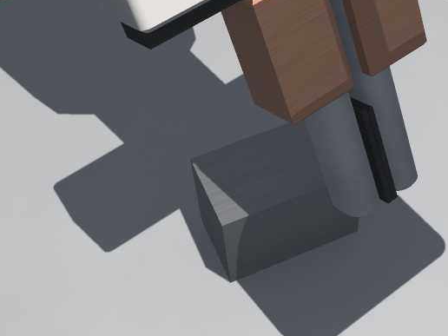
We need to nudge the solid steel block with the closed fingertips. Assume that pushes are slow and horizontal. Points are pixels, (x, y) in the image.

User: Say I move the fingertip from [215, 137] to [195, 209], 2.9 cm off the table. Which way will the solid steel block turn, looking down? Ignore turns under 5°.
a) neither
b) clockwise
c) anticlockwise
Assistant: c
